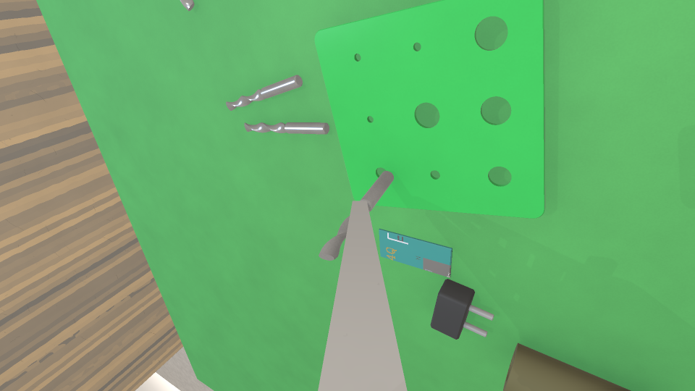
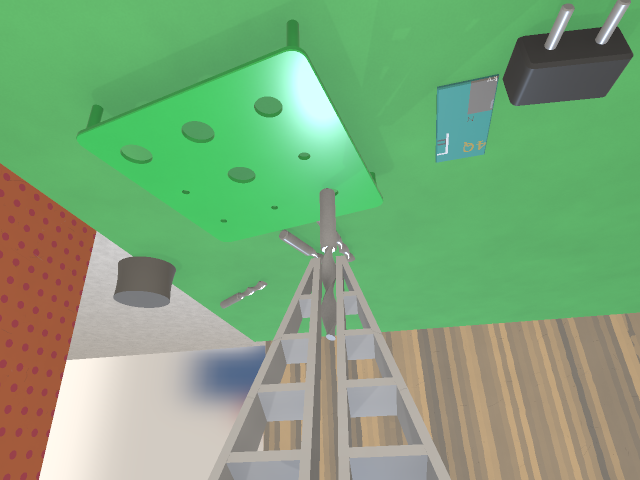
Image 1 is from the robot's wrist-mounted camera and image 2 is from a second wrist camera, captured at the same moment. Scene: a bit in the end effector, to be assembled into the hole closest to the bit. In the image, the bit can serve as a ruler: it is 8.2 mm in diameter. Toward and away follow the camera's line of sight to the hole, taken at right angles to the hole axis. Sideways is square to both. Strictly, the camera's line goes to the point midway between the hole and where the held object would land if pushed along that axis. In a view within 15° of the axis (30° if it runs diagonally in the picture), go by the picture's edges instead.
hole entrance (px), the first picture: (381, 173)
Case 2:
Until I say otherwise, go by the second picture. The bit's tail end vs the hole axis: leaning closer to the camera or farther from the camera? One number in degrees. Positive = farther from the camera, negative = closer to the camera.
-6
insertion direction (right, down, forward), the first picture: [0.52, -0.47, 0.71]
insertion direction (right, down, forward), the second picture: [-0.03, -0.90, 0.44]
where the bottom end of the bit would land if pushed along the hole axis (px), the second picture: (326, 186)
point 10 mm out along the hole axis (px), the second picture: (331, 208)
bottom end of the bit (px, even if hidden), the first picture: (388, 176)
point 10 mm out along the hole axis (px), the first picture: (374, 180)
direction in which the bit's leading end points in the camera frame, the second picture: [0.00, -0.85, 0.53]
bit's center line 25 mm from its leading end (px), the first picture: (372, 196)
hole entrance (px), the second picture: (330, 192)
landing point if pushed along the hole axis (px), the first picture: (390, 173)
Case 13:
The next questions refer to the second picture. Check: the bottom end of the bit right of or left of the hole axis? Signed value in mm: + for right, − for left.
-2.0
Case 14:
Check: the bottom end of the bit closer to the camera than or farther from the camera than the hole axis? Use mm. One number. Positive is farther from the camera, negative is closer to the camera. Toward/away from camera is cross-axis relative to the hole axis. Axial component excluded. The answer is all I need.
-6.0
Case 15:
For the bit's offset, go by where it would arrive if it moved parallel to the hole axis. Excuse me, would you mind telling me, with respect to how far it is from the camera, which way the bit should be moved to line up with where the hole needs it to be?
Farther from the camera
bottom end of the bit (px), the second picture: (327, 192)
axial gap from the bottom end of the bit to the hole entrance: 3.3 mm
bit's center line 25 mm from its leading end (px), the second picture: (328, 230)
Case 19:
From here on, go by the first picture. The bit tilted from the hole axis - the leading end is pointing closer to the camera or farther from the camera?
farther
